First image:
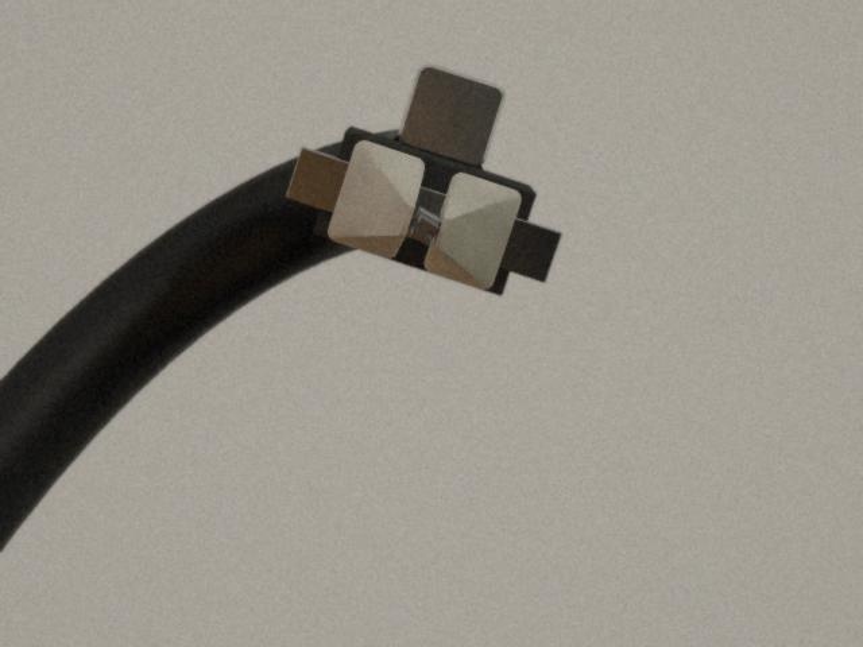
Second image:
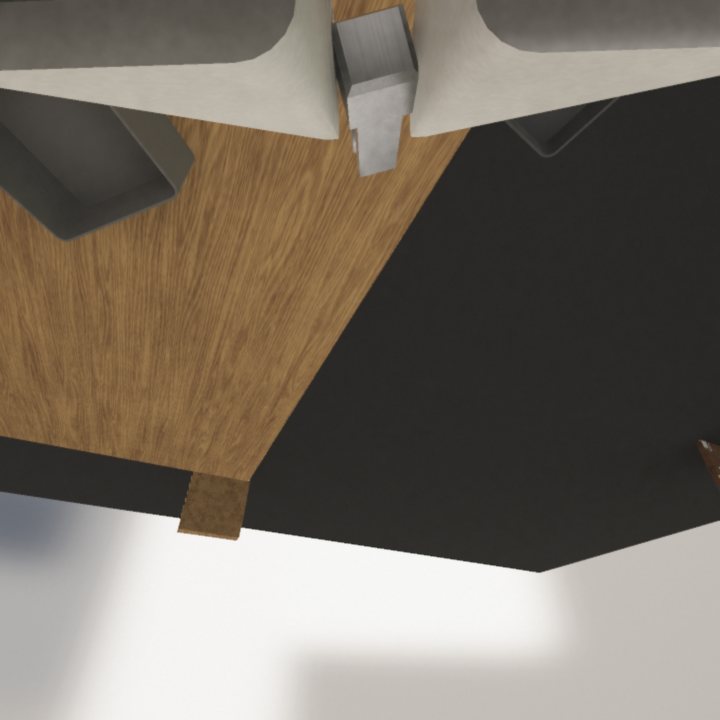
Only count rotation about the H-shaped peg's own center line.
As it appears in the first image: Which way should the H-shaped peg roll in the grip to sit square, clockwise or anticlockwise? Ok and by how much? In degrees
anticlockwise, 13°
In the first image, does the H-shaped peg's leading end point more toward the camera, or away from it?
toward
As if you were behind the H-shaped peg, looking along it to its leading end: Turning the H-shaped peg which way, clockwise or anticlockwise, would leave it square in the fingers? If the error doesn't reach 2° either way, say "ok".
clockwise
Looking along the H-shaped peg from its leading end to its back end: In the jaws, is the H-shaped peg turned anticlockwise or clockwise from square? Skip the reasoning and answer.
clockwise
